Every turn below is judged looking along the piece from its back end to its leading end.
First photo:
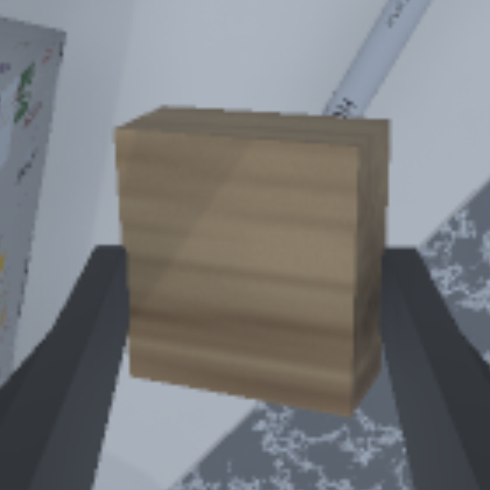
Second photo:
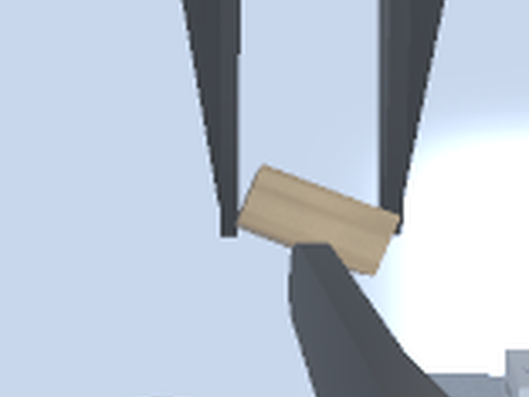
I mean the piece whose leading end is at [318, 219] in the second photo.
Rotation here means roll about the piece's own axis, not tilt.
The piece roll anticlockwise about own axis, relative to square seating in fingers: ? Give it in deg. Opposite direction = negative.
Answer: 22
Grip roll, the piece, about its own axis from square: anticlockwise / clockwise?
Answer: anticlockwise
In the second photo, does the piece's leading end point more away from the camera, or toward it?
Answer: toward
